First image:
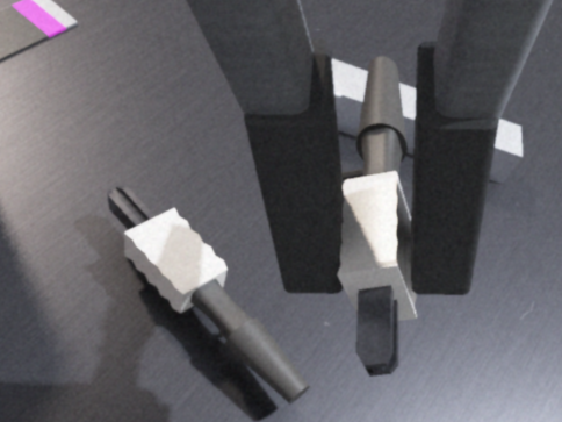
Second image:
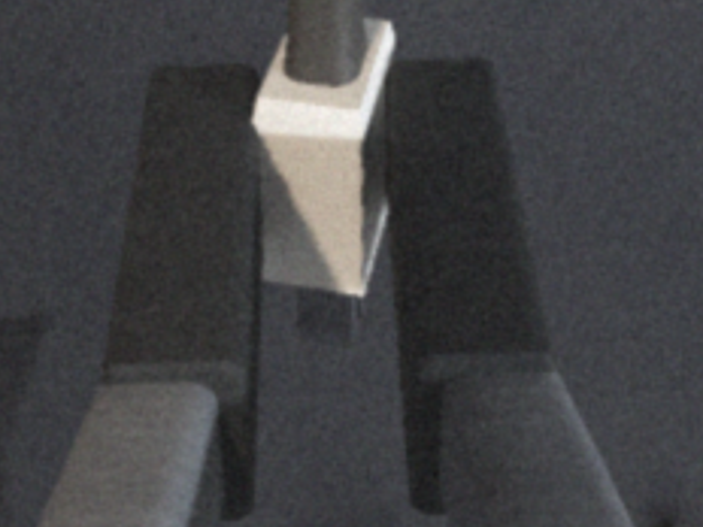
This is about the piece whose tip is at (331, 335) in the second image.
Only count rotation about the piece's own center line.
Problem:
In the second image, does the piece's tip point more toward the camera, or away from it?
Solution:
Away
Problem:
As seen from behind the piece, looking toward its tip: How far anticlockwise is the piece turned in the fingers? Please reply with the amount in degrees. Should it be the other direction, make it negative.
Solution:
-14
